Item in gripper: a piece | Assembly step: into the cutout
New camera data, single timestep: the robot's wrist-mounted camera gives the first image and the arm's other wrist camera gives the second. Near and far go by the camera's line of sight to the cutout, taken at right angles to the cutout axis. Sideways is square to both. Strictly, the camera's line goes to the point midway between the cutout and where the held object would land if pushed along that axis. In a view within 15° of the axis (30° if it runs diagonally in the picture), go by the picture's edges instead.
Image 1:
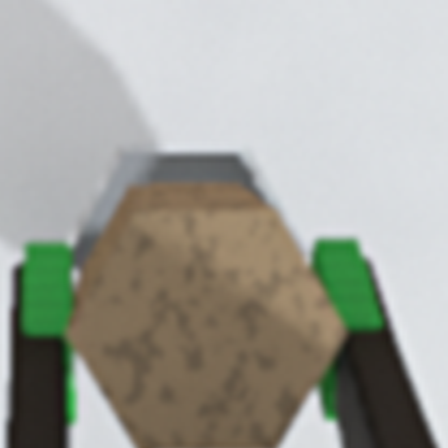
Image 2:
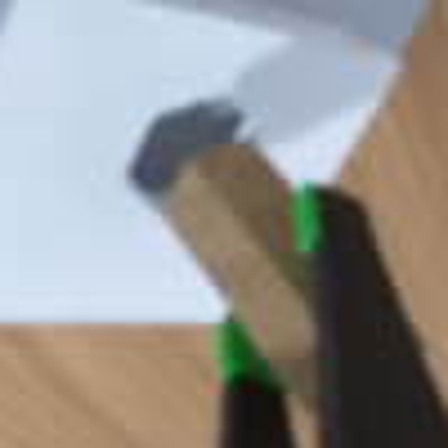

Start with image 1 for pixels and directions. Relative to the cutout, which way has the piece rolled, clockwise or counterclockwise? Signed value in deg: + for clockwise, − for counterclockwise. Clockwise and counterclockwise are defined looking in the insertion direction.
0
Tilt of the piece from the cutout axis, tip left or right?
Right
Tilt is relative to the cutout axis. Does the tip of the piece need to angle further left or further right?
Further left
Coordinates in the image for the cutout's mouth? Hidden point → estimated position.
(183, 255)
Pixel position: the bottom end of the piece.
(183, 277)
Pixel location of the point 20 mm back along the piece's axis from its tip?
(191, 296)
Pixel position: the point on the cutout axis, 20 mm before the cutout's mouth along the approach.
(198, 270)
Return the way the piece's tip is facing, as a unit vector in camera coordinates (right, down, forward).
[-0.03, -0.19, 0.98]
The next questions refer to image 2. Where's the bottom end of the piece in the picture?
(220, 192)
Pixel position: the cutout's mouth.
(193, 156)
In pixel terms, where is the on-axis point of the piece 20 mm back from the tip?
(274, 258)
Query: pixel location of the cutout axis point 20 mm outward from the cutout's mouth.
(241, 220)
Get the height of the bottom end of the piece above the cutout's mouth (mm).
13
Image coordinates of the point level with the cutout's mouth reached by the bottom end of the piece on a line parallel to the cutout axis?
(190, 151)
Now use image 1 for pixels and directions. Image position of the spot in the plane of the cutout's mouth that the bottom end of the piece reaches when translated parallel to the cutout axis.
(174, 267)
